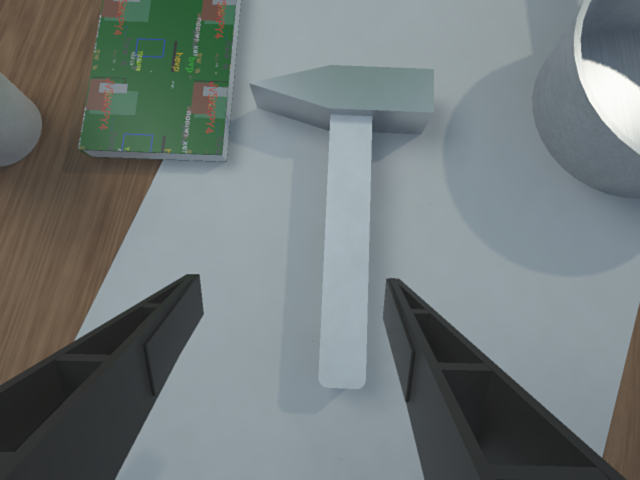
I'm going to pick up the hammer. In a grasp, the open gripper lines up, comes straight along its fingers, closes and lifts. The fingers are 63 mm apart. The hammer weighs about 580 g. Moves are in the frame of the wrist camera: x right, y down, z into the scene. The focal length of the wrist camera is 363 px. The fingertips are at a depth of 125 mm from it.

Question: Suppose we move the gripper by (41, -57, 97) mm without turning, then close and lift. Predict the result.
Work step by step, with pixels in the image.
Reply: Open fingertips: (320, 177) and (423, 179)
Their height above the table: 12 mm
Way in: clear.
The fingers overlap it by 15 mm from their tips.
Width at the pads: 28 mm
Once gripped, the pads press on it about 5° from head-on.
Weight: about 580 g
Center of mass: (356, 112)
That's more twist than the pads can resist.
Answer: It swings in the fingers, since they grip too far from its center of mass.
